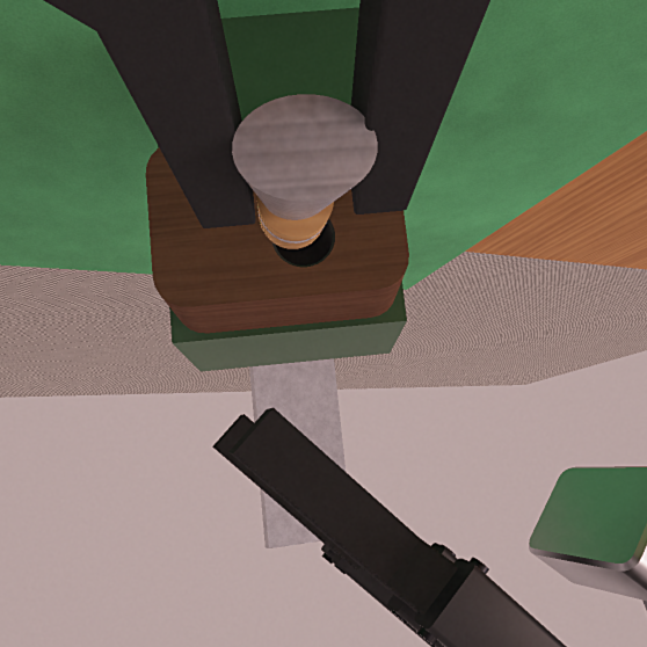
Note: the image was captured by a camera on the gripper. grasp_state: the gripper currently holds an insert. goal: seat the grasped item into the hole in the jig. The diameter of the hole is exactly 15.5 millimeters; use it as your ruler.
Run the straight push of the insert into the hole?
Not yet. Tilt the insert's back end 4° left and 17° away from the camera, pivoting on its tip. Shift the insert 2.4 mm right and 5.5 mm away from the camera. Then slide it straight in.
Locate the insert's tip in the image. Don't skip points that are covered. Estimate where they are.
(291, 215)
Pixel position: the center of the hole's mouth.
(303, 236)
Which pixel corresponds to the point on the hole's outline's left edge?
(274, 238)
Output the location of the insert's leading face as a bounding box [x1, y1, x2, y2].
[260, 182, 323, 247]
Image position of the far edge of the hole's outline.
(301, 209)
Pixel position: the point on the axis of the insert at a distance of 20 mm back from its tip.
(296, 195)
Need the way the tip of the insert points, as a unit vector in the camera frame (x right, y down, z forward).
[-0.10, -0.16, 0.98]
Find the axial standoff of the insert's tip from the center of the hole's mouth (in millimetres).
23.3
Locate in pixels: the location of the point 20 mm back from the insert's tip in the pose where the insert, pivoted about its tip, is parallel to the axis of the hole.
(287, 165)
